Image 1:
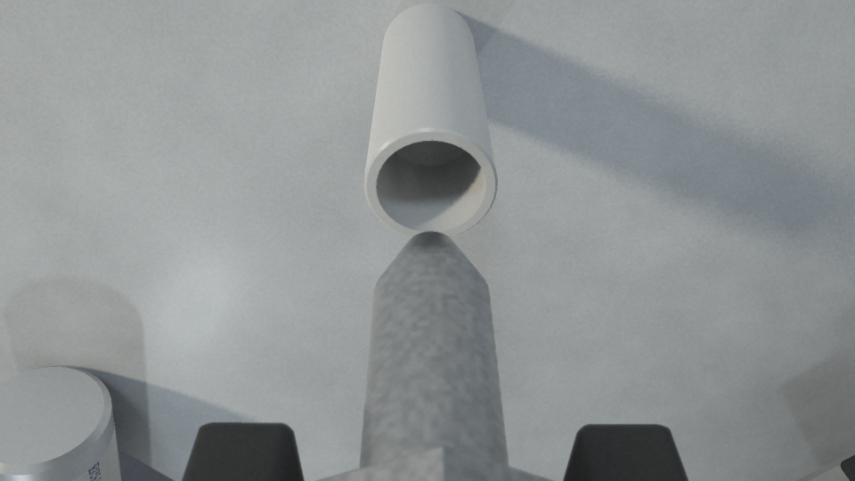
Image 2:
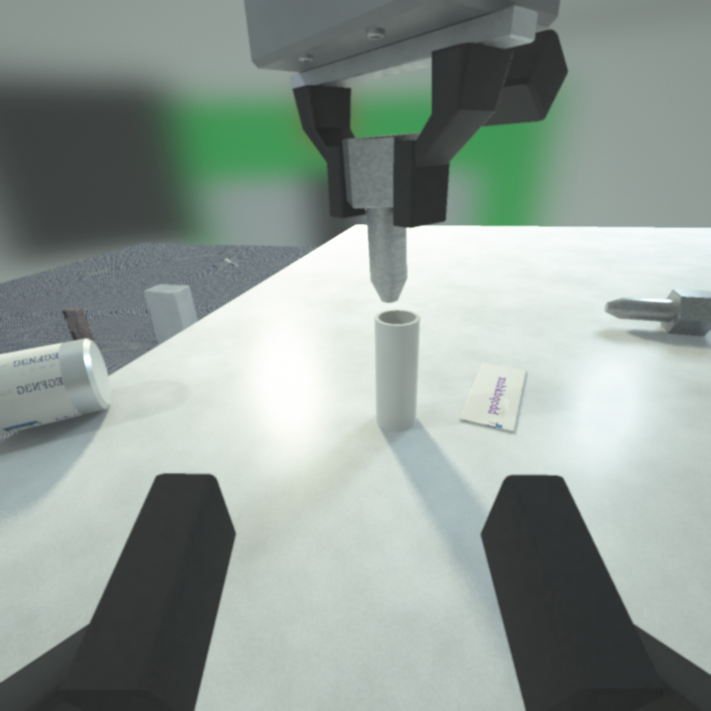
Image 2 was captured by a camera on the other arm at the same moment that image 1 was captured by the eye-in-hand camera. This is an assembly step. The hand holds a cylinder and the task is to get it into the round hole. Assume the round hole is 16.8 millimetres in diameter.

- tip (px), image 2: (389, 299)
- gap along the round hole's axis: 9.2 mm
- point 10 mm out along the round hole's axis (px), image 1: (431, 228)
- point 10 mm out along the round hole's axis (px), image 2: (397, 295)
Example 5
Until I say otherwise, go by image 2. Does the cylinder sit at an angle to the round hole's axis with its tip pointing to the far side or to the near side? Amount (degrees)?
far side, 2°
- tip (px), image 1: (430, 250)
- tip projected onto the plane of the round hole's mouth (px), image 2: (389, 319)
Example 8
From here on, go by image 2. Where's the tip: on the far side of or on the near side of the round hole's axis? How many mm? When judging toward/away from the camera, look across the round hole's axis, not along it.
near side, 3.2 mm
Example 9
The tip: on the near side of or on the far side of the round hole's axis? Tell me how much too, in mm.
near side, 3.2 mm
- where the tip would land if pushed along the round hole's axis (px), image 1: (430, 213)
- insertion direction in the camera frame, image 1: [0.00, -0.63, 0.78]
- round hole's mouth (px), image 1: (430, 188)
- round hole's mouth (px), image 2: (397, 317)
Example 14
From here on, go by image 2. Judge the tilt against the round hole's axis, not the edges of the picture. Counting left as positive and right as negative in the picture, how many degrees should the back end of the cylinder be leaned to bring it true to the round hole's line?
-2°
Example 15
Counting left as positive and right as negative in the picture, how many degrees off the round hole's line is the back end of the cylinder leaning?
2°
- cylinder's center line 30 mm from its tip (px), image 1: (433, 437)
